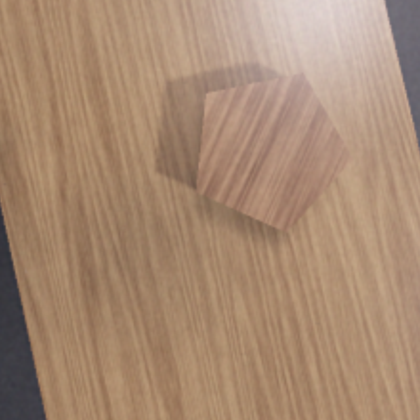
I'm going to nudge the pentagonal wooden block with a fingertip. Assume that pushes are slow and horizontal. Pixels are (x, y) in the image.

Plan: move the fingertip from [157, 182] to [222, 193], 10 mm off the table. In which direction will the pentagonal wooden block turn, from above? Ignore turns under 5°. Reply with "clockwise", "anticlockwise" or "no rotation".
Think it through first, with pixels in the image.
In the image, it goes mostly right.
The center of mass is at [268, 150].
The push's line passes below the center of mass.
Pushing right, below the center of mass, turns it counterclockwise.
Answer: anticlockwise
